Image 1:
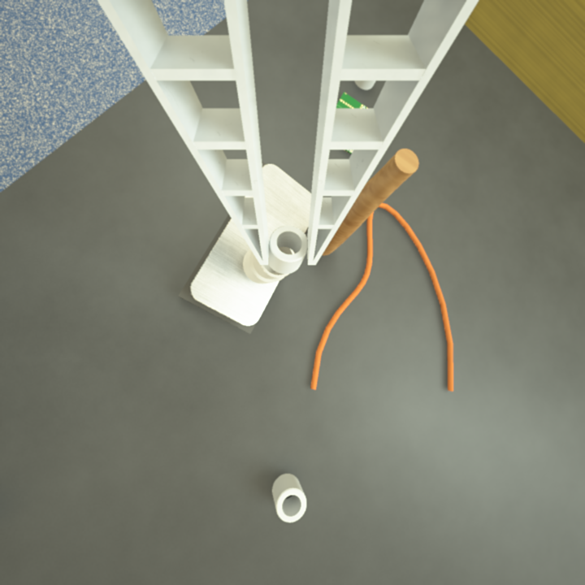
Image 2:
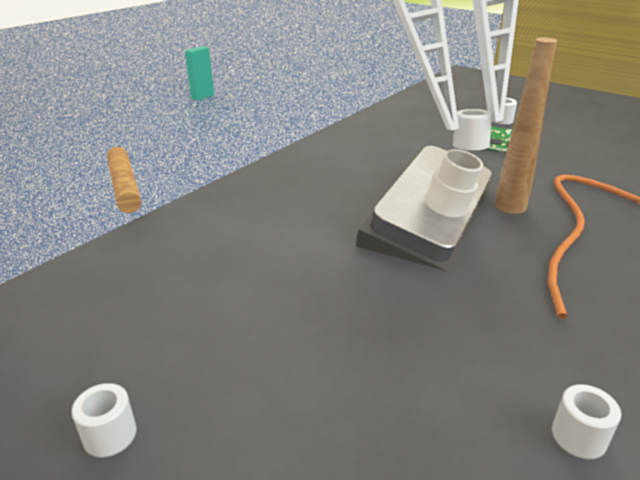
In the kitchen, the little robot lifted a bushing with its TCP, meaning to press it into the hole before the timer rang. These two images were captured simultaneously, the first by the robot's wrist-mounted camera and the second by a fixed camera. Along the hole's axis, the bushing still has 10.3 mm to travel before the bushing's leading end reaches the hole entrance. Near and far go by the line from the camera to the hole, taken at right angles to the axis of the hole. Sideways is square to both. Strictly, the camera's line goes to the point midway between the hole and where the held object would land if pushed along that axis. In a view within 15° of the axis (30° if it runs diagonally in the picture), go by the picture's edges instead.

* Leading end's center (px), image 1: (284, 257)
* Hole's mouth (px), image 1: (277, 258)
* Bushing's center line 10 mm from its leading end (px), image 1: (286, 249)
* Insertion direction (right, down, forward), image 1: [-0.39, 0.02, 0.92]
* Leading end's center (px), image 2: (471, 145)
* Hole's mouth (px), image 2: (464, 159)
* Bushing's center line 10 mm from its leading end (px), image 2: (472, 127)
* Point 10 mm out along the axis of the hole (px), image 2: (470, 144)
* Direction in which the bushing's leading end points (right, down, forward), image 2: [0.05, 0.90, 0.43]
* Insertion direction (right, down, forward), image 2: [-0.20, 0.77, 0.61]
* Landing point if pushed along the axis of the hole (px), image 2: (464, 160)
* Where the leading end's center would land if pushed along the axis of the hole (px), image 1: (277, 259)
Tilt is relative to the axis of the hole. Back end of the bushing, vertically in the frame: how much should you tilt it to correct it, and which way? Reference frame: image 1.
18°, down
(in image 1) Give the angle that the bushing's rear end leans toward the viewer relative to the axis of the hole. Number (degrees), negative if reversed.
7
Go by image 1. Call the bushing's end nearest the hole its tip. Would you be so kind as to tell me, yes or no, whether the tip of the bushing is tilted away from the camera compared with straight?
Yes
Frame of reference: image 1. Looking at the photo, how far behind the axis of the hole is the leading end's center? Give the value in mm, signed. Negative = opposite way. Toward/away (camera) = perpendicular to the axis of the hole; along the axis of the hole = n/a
0
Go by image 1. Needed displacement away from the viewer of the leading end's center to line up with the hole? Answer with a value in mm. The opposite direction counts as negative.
0
